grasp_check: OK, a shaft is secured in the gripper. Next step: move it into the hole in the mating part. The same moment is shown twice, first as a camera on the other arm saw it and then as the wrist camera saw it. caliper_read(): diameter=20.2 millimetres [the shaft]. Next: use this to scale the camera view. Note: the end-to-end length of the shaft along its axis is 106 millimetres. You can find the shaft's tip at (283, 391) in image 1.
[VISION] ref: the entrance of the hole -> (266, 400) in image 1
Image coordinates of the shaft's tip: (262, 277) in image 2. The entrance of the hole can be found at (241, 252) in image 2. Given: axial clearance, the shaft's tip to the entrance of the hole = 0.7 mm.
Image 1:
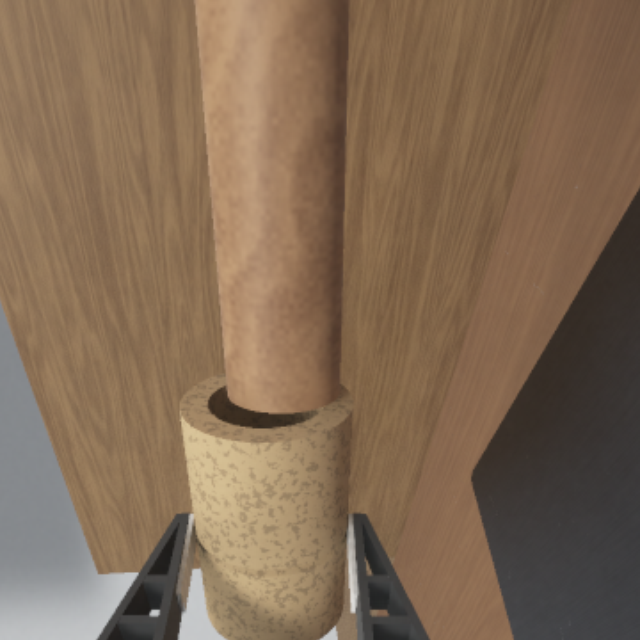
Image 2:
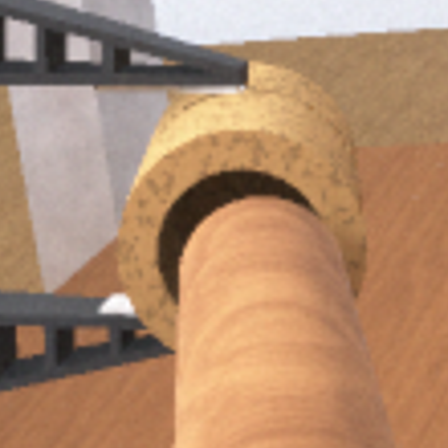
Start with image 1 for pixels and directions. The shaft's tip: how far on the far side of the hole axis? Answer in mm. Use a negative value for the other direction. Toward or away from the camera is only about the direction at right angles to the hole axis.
2
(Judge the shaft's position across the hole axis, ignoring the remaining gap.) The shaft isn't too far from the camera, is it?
Yes, it is.
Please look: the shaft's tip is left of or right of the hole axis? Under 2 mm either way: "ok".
right
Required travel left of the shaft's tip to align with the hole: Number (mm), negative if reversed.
3
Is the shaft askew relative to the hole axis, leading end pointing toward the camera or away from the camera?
toward
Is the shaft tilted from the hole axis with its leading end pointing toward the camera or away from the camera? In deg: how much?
3.2° toward
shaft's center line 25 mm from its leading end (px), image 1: (279, 238)
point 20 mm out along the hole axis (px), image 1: (261, 282)
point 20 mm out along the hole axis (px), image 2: (235, 299)
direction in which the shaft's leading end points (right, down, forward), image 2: [-0.09, -0.36, 0.93]
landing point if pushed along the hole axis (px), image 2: (262, 275)
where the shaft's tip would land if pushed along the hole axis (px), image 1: (284, 394)
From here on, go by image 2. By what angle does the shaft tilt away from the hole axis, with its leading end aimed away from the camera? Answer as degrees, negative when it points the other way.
0.7
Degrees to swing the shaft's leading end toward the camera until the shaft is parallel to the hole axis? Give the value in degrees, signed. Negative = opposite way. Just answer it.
0.7
